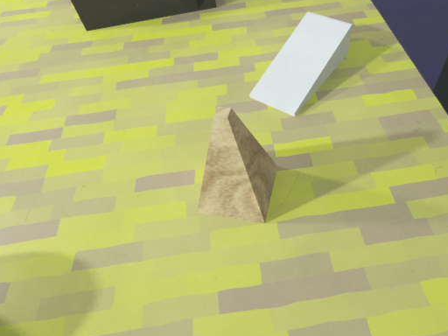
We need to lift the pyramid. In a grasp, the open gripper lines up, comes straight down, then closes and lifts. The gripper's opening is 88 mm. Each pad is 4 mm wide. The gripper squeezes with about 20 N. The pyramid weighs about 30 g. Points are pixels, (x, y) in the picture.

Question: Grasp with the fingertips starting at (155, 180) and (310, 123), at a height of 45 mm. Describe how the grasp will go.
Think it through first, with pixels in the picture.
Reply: Way in: clear.
The fingers overlap it by 23 mm from their tips.
They meet a corner or a slope.
That's too steep for friction to hold.
Answer: It slips out as the fingers close.
